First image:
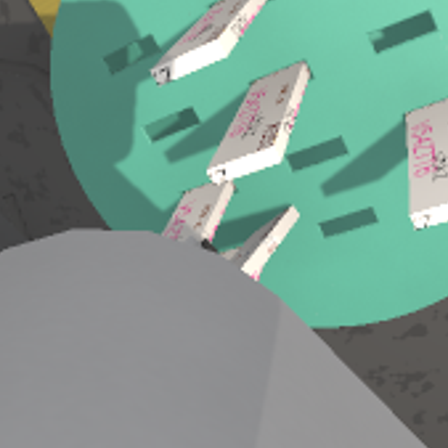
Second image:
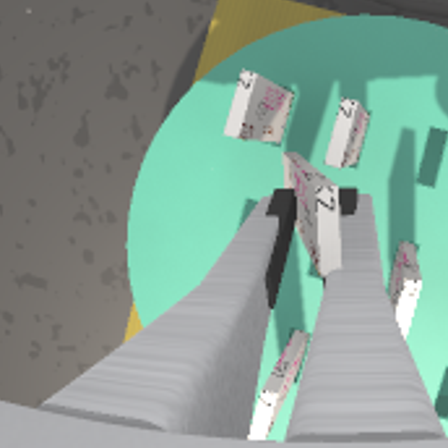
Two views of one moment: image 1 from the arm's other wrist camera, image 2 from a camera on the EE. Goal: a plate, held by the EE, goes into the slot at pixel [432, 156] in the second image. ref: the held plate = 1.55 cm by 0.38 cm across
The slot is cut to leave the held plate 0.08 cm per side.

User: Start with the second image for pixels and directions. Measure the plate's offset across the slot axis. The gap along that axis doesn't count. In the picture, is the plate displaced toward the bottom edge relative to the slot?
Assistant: Yes

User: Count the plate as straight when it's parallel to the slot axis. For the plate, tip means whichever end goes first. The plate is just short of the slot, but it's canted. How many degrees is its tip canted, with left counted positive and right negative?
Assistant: +13°

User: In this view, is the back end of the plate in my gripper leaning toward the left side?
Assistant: No

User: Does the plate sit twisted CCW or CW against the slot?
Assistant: It sits twisted 17° CCW.

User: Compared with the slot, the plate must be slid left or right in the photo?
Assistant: Right

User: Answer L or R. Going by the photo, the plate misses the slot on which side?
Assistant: L

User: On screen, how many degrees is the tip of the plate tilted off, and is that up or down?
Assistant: 4°, up

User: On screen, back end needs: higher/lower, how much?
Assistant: Higher, 4°

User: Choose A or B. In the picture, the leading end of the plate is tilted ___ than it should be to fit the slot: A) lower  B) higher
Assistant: B
